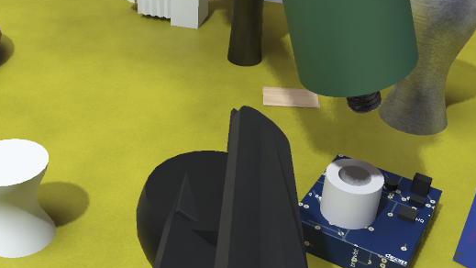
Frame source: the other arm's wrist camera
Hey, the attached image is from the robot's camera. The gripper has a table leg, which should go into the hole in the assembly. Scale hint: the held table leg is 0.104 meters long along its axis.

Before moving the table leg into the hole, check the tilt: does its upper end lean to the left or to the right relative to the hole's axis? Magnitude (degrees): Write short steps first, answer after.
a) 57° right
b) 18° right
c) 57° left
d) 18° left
Tip at x=364, y=104
30 mm back along its center line: x=347, y=11
If it were straight, that would be at x=384, y=7
The difference has a component of 35.3 px to the left
At about 3.8 px/mm, that's 35.3 / 3.8 = 9.3 mm
Its upper end leans asin(9.3 / 30) = 18° that way, so its tip points to the right
Final answer: d
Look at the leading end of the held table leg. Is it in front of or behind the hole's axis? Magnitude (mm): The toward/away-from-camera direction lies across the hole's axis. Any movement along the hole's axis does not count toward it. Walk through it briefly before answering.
Tip at x=364, y=104, hole at x=354, y=175
Gap along the axis ≈ 30.8 mm
Pushed straight in, it lands at x=348, y=186
Its miss has a component of 12.4 px toward the viewer
Scale that way ≈ 1.83 px/mm
Offset = 12.4 / 1.83 = 6.8 mm
Final answer: 6.8 mm in front
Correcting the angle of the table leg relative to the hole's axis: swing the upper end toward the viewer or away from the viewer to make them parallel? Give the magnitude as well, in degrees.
6° away
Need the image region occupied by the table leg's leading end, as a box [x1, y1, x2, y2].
[348, 95, 381, 113]
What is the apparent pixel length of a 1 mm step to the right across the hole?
3.1
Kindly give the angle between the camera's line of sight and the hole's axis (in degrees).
54
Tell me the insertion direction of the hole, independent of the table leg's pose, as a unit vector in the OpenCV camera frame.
[-0.08, 0.82, 0.56]
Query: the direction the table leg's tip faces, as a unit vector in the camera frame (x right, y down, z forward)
[0.25, 0.79, 0.57]
